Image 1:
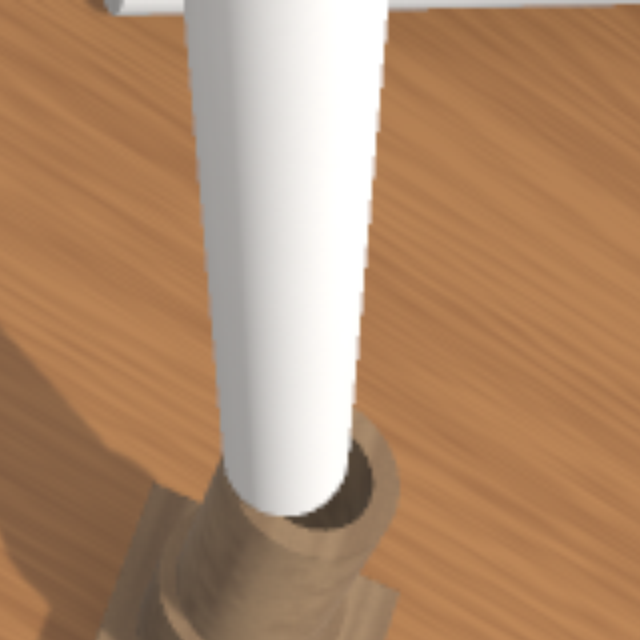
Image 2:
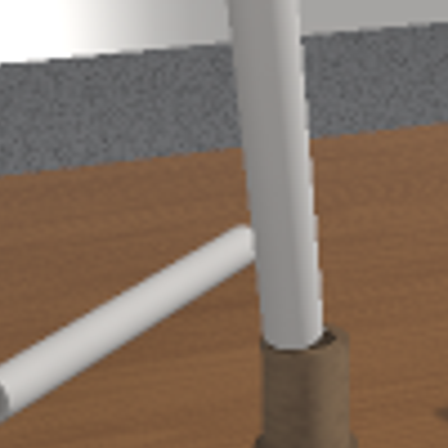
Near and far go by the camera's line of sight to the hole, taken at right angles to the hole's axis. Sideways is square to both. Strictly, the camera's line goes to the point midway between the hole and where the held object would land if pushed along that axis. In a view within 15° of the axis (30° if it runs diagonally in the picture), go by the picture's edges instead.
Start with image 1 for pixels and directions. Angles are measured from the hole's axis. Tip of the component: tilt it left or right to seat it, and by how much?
Left by 10°

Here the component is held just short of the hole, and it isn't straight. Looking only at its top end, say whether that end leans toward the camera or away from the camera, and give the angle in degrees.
Toward the camera, 16°

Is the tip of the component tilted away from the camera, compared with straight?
Yes

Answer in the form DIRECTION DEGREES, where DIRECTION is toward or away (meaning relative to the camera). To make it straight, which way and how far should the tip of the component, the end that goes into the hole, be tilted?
toward 16

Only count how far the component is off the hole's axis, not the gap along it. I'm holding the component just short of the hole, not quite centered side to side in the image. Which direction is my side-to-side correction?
Rightward.

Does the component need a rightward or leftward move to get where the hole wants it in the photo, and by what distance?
Rightward, 3.5 mm

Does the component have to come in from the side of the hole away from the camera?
No
